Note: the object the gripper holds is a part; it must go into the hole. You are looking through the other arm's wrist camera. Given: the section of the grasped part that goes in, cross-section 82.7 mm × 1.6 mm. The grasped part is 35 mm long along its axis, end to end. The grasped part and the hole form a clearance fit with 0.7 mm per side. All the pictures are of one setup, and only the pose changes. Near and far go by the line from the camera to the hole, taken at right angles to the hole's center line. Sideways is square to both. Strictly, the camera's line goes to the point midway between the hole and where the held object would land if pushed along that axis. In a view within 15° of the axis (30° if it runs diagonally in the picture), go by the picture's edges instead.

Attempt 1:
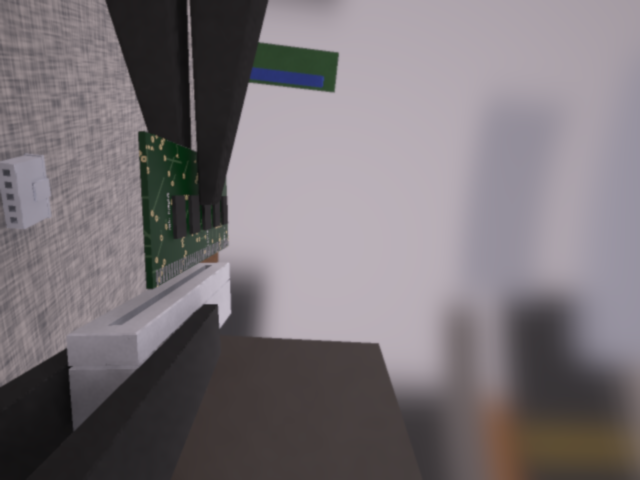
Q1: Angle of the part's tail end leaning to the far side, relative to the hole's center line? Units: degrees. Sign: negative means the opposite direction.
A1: 0
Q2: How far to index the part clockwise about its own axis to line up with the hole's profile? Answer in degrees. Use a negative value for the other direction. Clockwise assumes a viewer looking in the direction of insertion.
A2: 0
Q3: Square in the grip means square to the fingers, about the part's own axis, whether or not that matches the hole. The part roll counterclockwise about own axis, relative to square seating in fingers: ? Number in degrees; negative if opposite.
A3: 0
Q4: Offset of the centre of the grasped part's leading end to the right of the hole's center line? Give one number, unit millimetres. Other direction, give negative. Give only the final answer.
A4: 7.6
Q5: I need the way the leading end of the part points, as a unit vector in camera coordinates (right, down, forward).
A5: [0.00, 0.99, 0.11]

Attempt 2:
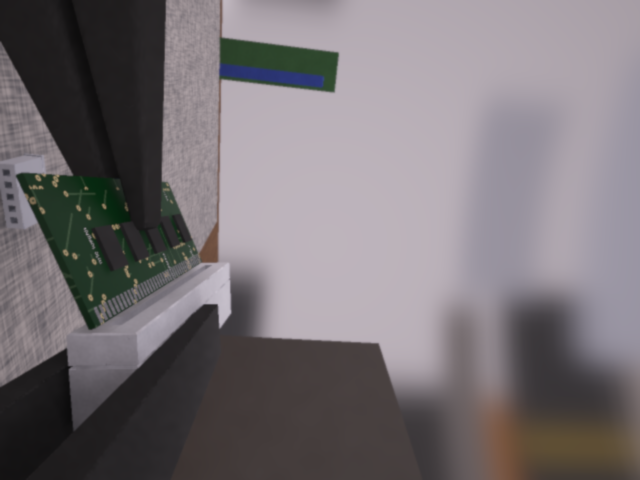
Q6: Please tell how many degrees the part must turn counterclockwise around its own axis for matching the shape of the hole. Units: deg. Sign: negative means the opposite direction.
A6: 0
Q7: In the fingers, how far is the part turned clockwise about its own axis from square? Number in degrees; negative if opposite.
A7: -9
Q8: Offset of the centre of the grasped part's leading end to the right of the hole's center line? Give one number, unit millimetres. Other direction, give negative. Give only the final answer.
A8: -3.8
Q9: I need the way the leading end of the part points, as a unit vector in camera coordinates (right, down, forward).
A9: [0.35, 0.93, 0.13]
